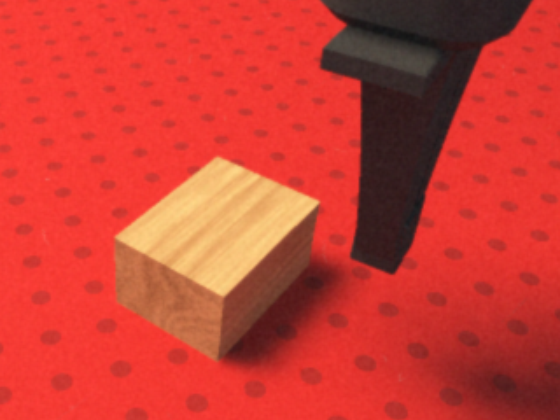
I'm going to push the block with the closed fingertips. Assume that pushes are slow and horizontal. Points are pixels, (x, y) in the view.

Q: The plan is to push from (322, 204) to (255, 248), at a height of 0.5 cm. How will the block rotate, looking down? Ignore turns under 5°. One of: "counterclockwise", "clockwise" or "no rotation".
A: no rotation

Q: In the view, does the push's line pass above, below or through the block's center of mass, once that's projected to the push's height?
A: Through it

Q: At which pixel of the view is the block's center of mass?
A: (217, 252)

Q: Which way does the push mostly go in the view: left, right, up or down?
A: left
